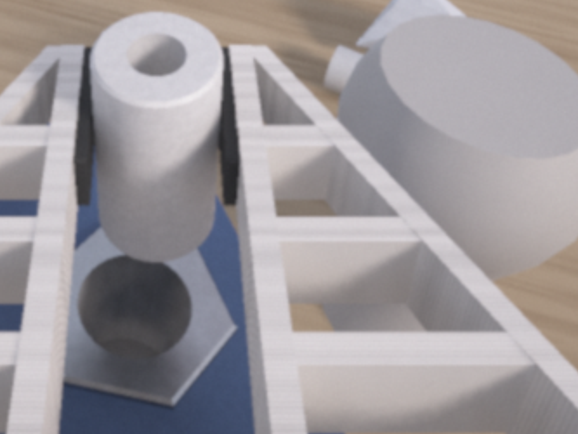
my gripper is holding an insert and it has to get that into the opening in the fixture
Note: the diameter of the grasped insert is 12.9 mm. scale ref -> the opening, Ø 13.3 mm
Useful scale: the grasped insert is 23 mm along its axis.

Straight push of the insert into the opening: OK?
Not yet. Swing the insert's tail end 5° right and 5° to the far side, pivoting on its tip. Shift the insert 1 mm left and 2 mm to the near side. Then push it straight in.
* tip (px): (156, 209)
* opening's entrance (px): (134, 303)
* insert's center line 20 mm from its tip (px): (156, 79)
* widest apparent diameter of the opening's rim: 115 px
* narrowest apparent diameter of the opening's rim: 103 px
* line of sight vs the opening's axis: 36°
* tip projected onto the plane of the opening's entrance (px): (145, 289)
